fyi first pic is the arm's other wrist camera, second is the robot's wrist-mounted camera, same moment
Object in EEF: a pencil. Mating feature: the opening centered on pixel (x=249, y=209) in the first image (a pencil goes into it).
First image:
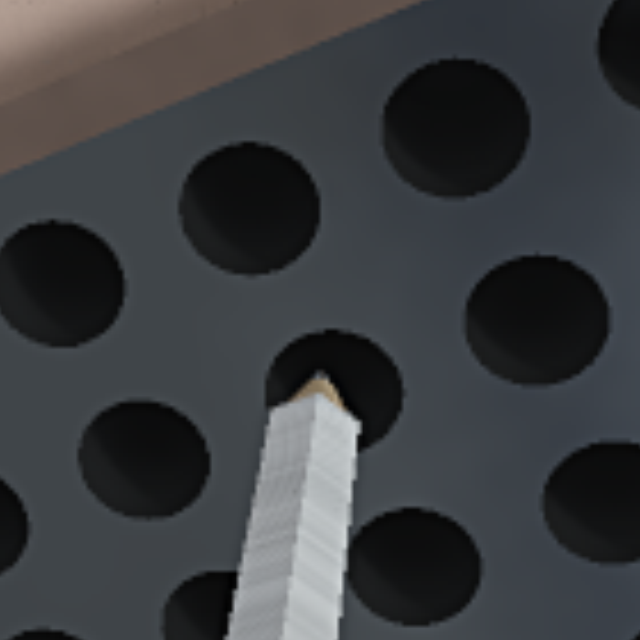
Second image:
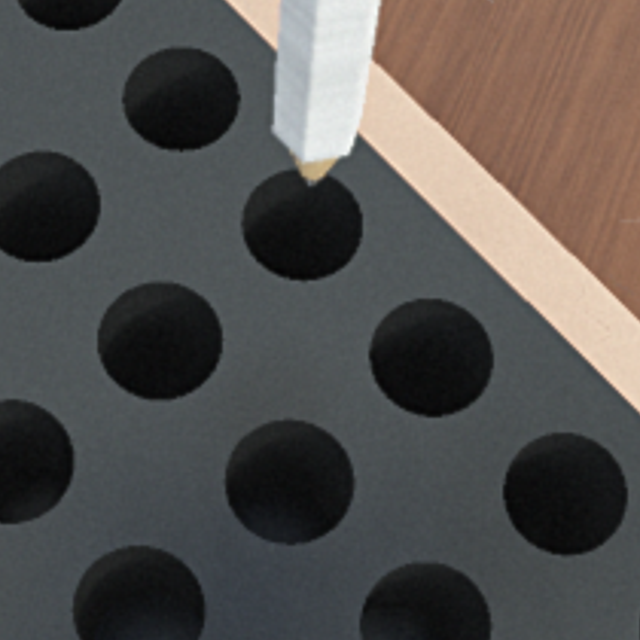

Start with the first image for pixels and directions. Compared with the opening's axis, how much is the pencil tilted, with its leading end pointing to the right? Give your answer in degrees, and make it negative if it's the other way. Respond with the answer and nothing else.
+1
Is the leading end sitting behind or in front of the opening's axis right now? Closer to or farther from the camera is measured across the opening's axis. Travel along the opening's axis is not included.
Behind
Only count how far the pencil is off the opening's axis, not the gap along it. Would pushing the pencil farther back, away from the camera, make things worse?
Yes
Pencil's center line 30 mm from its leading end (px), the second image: (326, 35)
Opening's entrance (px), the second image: (302, 224)
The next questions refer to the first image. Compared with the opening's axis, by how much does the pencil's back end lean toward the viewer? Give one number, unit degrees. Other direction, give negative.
-1
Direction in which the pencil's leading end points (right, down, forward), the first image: [0.21, -0.36, 0.91]
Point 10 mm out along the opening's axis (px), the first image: (242, 239)
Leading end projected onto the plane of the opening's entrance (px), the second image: (294, 298)
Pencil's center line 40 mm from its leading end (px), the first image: (289, 591)
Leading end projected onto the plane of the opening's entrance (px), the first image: (333, 247)
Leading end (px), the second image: (311, 181)
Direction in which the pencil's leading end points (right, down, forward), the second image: [-0.04, 0.48, 0.88]
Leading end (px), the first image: (321, 376)
